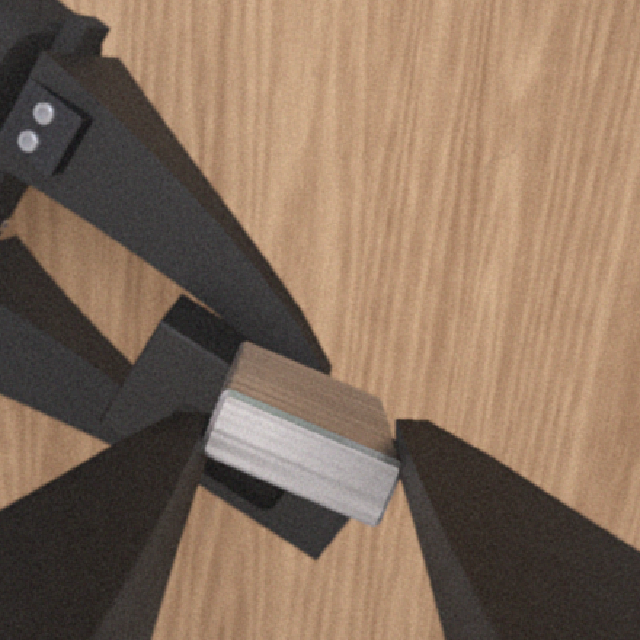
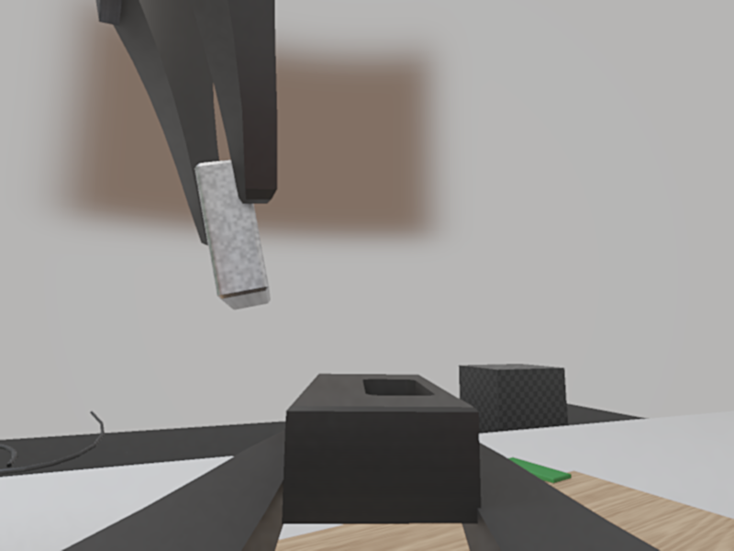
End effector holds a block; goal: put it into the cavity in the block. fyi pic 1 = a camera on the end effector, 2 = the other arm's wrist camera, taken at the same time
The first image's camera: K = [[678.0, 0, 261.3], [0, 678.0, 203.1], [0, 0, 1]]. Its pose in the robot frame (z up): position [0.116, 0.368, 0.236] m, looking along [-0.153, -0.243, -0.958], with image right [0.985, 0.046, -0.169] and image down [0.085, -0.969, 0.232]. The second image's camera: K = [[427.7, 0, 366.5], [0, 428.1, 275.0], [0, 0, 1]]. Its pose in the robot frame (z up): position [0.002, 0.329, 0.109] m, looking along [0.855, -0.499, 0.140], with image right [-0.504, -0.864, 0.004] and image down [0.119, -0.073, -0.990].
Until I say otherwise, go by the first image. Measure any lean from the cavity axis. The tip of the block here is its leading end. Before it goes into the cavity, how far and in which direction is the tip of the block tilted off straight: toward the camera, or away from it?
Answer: 13° away from the camera
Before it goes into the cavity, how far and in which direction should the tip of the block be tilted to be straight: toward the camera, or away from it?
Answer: 13° toward the camera
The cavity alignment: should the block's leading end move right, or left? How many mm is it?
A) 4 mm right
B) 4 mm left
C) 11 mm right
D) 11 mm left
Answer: D
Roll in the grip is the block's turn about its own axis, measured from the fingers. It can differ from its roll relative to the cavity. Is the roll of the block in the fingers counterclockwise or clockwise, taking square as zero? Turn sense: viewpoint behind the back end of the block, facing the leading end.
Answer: Clockwise
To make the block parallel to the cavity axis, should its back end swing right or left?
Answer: Left
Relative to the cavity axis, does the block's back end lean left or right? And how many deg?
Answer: 3° right
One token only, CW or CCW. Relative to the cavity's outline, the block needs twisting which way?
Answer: CW
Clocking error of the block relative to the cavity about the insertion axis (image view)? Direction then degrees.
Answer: CCW 10 deg
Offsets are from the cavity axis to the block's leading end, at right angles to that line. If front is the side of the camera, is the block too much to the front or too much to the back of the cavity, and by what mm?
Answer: Too much to the front, 34 mm.
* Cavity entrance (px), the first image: (225, 456)
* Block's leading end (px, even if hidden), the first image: (302, 393)
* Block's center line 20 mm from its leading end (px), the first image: (301, 433)
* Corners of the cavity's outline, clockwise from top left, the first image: (181, 397), (299, 473), (268, 514), (153, 440)
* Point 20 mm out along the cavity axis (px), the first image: (203, 513)
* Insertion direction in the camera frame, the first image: [0.17, -0.24, 0.96]
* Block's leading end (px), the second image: (248, 301)
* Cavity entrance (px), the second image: (393, 386)
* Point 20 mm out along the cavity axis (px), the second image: (394, 301)
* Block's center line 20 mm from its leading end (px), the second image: (233, 223)
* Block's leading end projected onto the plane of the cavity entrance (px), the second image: (244, 383)
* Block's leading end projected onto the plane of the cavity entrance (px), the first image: (312, 348)
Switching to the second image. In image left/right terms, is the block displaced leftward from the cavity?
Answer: Yes
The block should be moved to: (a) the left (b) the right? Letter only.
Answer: b
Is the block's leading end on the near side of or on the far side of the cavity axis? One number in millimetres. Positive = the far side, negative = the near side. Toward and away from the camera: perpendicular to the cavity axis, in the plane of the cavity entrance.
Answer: 5
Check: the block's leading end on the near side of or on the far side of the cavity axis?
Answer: Far side
